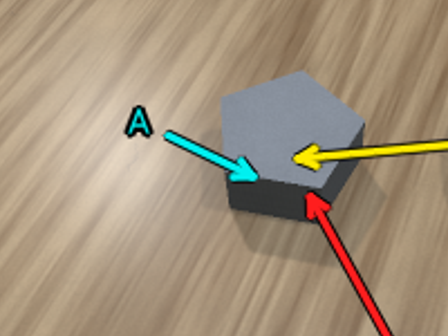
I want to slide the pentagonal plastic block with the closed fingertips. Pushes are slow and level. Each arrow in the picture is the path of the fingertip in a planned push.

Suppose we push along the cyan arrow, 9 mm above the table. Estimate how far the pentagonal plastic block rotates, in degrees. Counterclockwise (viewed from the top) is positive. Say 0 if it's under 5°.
25

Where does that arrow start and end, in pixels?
From (167, 135) to (253, 176)
